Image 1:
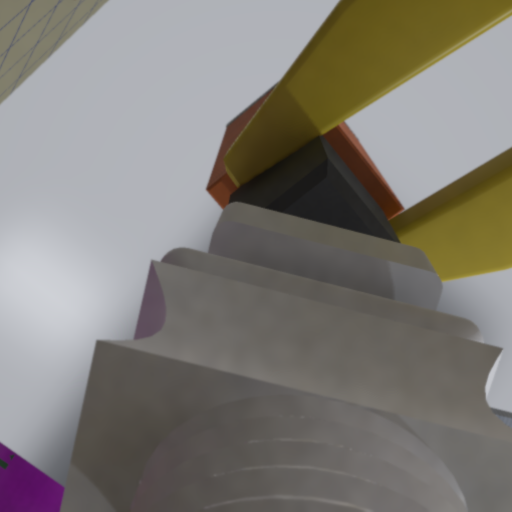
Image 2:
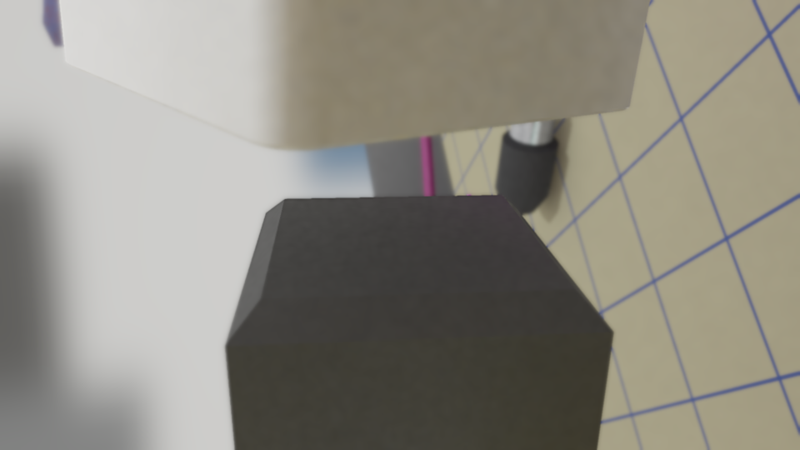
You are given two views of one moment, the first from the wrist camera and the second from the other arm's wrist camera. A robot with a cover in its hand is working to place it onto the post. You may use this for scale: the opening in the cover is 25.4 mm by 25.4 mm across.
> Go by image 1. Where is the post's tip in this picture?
(317, 255)
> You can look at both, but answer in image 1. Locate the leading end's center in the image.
(301, 321)
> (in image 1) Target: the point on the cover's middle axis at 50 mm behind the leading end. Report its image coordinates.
(303, 493)
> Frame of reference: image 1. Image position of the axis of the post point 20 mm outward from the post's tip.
(325, 297)
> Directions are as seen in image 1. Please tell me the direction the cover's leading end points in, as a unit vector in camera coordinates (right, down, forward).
[0.02, -0.24, 0.97]
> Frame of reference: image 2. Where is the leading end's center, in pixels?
(345, 85)
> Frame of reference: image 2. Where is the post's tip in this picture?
(405, 236)
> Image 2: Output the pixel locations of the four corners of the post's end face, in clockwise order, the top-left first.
(284, 198), (502, 194), (575, 289), (260, 298)
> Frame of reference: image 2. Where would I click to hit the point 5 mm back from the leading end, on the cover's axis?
(348, 20)
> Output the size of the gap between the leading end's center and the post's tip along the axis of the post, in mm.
10 mm
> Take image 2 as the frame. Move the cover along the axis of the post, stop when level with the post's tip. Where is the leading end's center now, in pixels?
(347, 205)
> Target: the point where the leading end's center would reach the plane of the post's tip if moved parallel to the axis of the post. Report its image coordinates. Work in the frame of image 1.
(299, 299)
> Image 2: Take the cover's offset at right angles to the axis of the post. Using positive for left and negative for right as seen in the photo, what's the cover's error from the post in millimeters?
+5 mm
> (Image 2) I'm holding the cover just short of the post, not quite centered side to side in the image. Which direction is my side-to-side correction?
Rightward.
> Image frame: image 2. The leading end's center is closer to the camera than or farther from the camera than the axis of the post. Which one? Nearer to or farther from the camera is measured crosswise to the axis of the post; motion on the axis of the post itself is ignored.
farther
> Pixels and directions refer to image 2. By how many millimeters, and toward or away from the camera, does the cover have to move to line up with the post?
7 mm toward the camera.
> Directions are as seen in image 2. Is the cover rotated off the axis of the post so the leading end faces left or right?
left
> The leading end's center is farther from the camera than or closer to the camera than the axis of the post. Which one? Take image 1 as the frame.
farther
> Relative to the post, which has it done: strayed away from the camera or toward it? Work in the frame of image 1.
away
